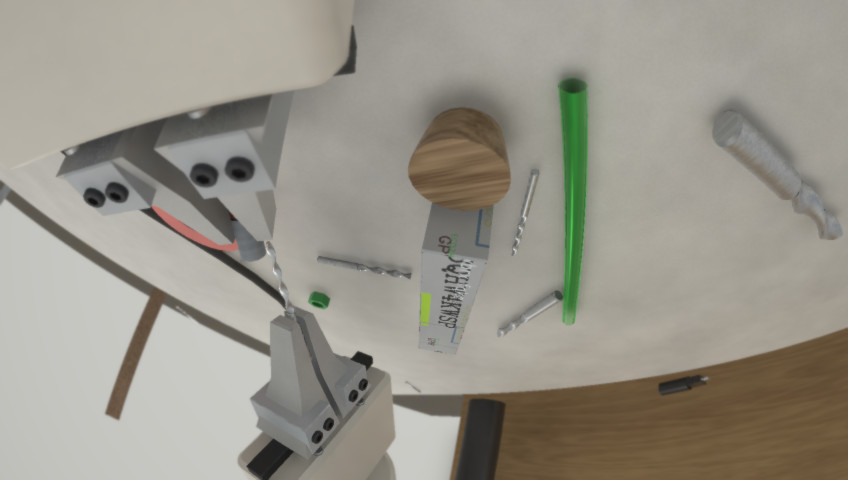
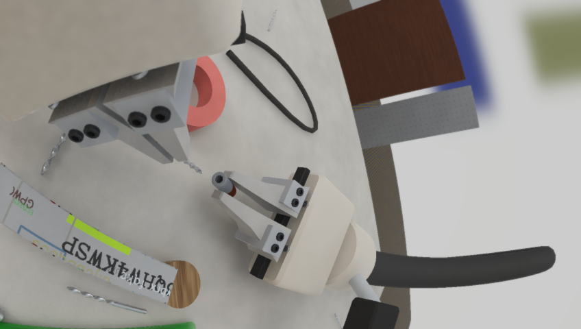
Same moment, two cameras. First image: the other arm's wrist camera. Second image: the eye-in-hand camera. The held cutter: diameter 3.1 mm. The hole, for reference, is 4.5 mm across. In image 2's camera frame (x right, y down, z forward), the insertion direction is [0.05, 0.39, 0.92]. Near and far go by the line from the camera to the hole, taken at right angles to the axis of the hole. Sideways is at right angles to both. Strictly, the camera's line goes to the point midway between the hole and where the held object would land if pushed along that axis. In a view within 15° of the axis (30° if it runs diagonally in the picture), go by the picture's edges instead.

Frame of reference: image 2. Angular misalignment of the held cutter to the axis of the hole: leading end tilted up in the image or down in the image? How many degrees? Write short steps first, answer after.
Leading end at (200, 172)
10 mm back along its center line: (193, 167)
If it were straight, that would be at (193, 165)
The difference has a component of 1.7 px down in the image
At about 1.76 px/mm, that's 1.7 / 1.76 = 1.0 mm
Its back end leans asin(1.0 / 10) = 6° that way, so its leading end points up in the image
Answer: up, 6°

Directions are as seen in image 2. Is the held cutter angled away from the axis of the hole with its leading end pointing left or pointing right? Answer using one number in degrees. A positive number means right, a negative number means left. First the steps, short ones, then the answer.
Leading end at (200, 172)
10 mm back along its center line: (193, 167)
If it were straight, that would be at (193, 165)
The difference has a component of 0.2 px right
At about 1.69 px/mm, that's 0.2 / 1.69 = 0.1 mm
Its back end leans asin(0.1 / 10) = 1° that way, so its leading end points left
Answer: -1

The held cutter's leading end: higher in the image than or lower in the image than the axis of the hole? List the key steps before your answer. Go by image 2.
Leading end at (200, 172), hole at (218, 178)
Gap along the axis ≈ 0.5 mm
Pushed straight in, it lands at (200, 172)
Its miss has a component of 6.7 px up in the image
Scale that way ≈ 1.69 px/mm
Offset = 6.7 / 1.69 = 4.0 mm
Answer: higher
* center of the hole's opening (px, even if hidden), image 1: (254, 256)
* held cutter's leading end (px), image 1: (267, 242)
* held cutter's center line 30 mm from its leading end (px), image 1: (292, 315)
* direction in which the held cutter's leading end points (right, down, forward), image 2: [0.04, 0.30, 0.95]
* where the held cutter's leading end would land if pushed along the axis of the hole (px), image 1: (267, 240)
